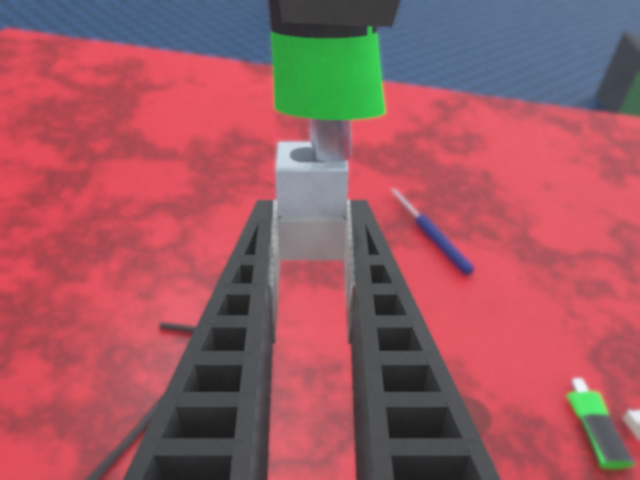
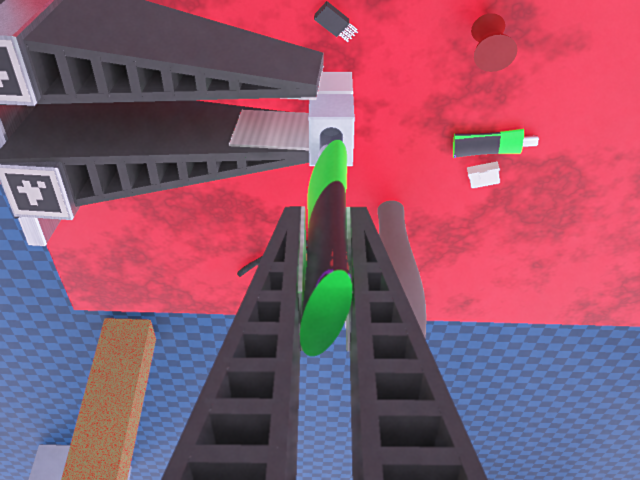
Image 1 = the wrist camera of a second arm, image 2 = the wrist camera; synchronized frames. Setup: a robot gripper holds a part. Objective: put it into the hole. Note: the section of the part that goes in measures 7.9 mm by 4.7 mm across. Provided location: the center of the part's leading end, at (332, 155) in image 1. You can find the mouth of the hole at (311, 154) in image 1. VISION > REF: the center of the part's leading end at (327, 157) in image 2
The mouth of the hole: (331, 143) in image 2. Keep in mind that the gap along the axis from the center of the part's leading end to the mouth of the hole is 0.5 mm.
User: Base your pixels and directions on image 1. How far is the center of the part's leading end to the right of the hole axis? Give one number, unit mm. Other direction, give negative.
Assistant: 3.9
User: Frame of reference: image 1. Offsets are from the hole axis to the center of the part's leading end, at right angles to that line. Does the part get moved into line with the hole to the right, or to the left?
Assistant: left
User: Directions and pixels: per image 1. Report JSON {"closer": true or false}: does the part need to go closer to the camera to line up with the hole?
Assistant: {"closer": false}
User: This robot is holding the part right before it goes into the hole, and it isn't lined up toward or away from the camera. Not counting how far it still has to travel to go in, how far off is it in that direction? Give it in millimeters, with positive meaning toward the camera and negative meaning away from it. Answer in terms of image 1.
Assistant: +0.8 mm
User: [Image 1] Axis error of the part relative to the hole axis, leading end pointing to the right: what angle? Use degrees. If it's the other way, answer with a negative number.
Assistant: 5
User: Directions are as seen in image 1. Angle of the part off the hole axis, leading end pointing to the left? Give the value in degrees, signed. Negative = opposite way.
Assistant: -5
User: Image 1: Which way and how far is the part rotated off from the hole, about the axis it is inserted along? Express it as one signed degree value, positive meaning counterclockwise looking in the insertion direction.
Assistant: -15°
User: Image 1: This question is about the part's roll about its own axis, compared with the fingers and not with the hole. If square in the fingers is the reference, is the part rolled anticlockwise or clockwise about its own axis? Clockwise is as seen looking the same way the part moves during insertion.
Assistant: Clockwise
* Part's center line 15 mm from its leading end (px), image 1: (326, 84)
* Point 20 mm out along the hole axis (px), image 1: (311, 57)
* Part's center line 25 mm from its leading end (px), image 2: (326, 217)
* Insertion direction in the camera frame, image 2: [0.02, -0.66, 0.75]
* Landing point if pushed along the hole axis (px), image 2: (327, 156)
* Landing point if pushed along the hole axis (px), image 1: (332, 157)
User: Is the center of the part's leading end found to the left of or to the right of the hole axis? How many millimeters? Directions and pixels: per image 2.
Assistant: 0.9 mm left
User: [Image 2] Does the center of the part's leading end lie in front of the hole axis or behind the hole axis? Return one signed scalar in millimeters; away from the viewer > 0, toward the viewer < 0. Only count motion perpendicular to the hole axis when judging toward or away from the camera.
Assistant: 3.9
